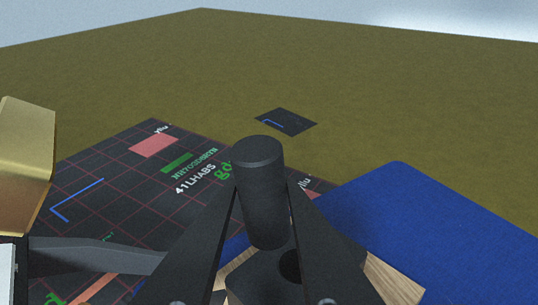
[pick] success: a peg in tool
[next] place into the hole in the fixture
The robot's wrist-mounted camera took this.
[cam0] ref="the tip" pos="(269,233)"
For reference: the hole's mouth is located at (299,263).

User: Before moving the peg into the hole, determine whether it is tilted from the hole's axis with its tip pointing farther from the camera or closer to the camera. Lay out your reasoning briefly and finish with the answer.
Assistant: If it were straight, the peg would be seen about 42° from end-on
It's seen about 40° from end-on
Its tail end leans 42 - 40 = 2° closer to the camera, so its tip points farther from the camera
Answer: Farther

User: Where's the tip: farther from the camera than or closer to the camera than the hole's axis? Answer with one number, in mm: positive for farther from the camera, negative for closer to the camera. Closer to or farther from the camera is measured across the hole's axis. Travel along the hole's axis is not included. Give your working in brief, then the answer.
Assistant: Tip at (269,233), hole at (299,263)
Gap along the axis ≈ 34.7 mm
Pushed straight in, it lands at (270,265)
Its miss has a component of 3.7 px closer to the camera
Scale that way ≈ 1.14 px/mm
Offset = 3.7 / 1.14 = 3.2 mm
Answer: -3.2

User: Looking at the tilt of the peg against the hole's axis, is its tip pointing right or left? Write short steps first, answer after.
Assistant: Tip at (269,233)
50 mm back along its center line: (260,178)
If it were straight, that would be at (268,176)
The difference has a component of 8.2 px left
At about 1.68 px/mm, that's 8.2 / 1.68 = 4.9 mm
Its tail end leans asin(4.9 / 50) = 6° that way, so its tip points right
Answer: Right
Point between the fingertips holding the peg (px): (261,180)
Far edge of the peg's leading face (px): (270,219)
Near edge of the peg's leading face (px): (268,250)
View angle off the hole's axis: 37°
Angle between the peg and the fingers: 69°
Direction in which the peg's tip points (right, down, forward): [0.11, 0.81, 0.58]
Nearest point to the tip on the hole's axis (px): (301,231)
